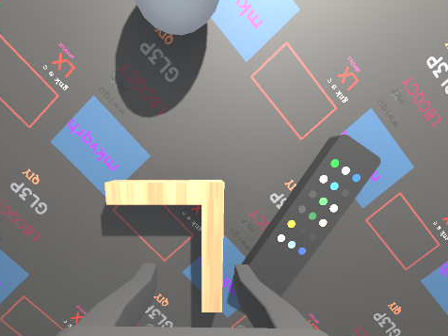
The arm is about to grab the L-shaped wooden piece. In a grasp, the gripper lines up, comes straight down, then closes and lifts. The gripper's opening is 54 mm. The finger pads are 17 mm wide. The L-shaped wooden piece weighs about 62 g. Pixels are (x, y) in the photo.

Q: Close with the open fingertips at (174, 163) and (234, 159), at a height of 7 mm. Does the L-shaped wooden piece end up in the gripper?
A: No.
